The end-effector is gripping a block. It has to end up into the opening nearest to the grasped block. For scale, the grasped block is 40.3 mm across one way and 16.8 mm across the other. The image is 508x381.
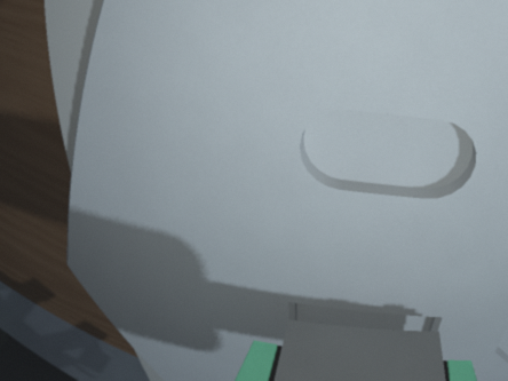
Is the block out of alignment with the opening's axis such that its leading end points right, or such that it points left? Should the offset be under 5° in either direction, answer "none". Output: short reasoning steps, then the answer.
Leading end at (361, 346)
10 mm back along its center line: (360, 374)
If it were straight, that would be at (359, 375)
The difference has a component of 0.8 px right
At about 3.85 px/mm, that's 0.8 / 3.85 = 0.2 mm
Its tail end leans asin(0.2 / 10) = 1° that way, so its leading end points left
Answer: none
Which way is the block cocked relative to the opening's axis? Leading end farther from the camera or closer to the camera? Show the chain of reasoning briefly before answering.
Leading end at (361, 346)
10 mm back along its center line: (360, 374)
If it were straight, that would be at (359, 375)
The difference has a component of 0.7 px closer to the camera
At about 1.87 px/mm, that's 0.7 / 1.87 = 0.4 mm
Its tail end leans asin(0.4 / 10) = 2° that way, so its leading end points farther from the camera
Answer: farther
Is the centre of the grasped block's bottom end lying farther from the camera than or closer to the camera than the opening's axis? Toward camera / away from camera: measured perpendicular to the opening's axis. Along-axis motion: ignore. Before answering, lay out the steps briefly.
Leading end at (361, 346), opening at (362, 333)
Gap along the axis ≈ 8.6 mm
Pushed straight in, it lands at (363, 323)
Its miss has a component of 10.0 px closer to the camera
Scale that way ≈ 1.99 px/mm
Offset = 10.0 / 1.99 = 5.0 mm
Answer: closer
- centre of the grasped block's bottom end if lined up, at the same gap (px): (360, 355)
